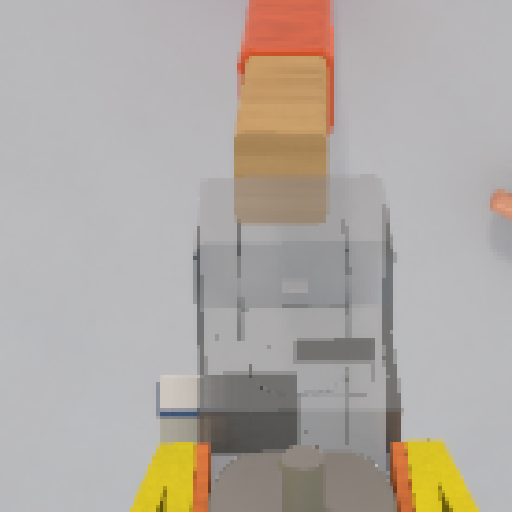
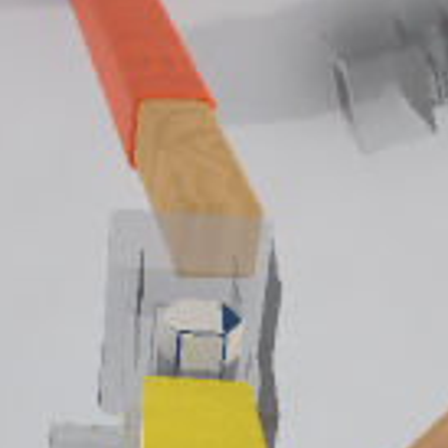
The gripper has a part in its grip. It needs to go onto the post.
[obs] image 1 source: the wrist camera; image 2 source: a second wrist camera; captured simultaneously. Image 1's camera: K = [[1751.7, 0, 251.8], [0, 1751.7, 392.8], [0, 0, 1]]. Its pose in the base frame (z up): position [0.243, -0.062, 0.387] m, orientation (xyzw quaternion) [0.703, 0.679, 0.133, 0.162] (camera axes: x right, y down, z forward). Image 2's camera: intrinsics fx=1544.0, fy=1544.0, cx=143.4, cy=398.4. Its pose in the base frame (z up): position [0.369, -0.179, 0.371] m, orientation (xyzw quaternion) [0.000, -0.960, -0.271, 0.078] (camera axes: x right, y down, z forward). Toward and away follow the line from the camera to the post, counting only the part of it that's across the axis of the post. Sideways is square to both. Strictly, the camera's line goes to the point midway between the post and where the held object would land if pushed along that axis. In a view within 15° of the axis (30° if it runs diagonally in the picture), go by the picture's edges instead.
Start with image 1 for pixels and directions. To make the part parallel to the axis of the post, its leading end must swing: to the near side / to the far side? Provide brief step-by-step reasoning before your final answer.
If it were straight, the part would be seen about 20° from end-on
It's seen about 28° from end-on
Its rear end leans 28 - 20 = 8° to the far side, so its leading end points to the near side
=> far side
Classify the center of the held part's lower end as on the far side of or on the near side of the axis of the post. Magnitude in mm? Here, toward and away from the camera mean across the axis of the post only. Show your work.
Image 1: leading end at (292, 258), post at (280, 179)
Image 2: leading end at (185, 285), post at (218, 241)
Let g be the gap along the axis, d the offset away from image 1's camera, and s the offset to the right in image 1
s ≈ 2.2 mm
In image 1 it looks 10.8 mm out along the axis: 0.3 g + 0.96 d - 0.01 s = 10.8
In image 2 it looks 4.2 mm out along the axis: 0.47 g - 0.44 d + 0.76 s = 4.2
Solving: g = 12.3 mm, d = 7.4 mm
=> far side, 7.4 mm
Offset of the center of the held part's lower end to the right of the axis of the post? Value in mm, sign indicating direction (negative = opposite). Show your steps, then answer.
Leading end at (292, 258), post at (280, 179)
Gap along the axis ≈ 12.4 mm
Pushed straight on, it lands at (293, 229)
Its miss has a component of 15.0 px right
Scale that way ≈ 6.91 px/mm
Offset = 15.0 / 6.91 = 2.2 mm
=> 2.2
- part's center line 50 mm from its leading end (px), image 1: (299, 465)
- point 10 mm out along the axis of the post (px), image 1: (279, 200)
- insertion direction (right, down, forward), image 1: [0.03, -0.41, 0.91]
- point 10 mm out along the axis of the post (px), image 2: (230, 268)
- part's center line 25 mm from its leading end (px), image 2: (188, 368)
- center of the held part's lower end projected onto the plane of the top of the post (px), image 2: (172, 250)
